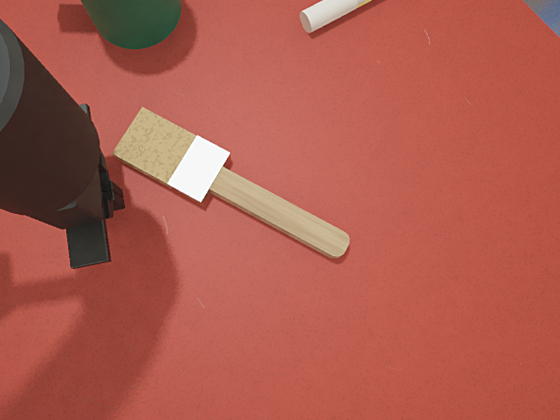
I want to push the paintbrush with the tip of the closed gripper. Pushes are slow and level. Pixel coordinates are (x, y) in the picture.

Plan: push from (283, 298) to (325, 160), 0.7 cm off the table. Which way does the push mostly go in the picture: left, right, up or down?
up

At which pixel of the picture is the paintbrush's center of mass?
(216, 180)

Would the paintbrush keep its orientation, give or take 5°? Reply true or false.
false
